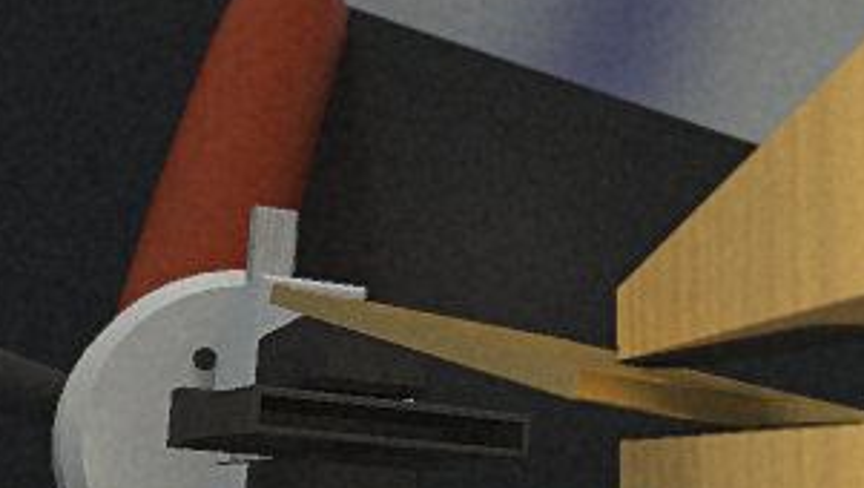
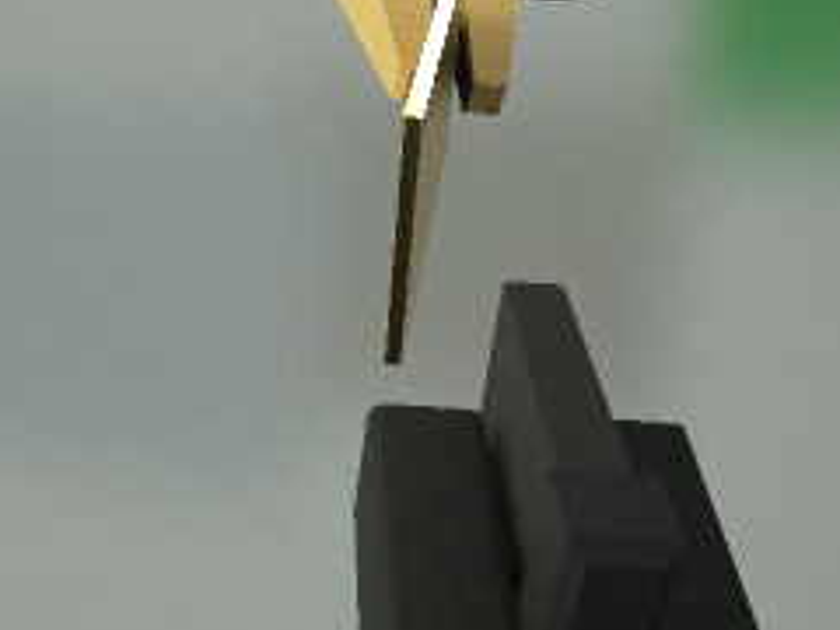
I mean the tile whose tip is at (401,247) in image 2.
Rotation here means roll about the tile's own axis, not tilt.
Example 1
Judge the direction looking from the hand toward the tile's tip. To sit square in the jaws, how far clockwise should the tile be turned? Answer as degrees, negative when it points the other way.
-8
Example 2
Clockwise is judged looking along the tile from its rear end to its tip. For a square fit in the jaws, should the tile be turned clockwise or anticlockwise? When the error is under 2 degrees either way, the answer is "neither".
Anticlockwise
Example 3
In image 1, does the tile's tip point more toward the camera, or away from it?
Away
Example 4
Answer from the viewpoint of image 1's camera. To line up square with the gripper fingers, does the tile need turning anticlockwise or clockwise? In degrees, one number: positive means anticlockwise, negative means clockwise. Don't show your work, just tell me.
8
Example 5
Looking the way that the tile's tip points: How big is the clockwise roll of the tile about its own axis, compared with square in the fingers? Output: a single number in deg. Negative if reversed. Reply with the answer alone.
8
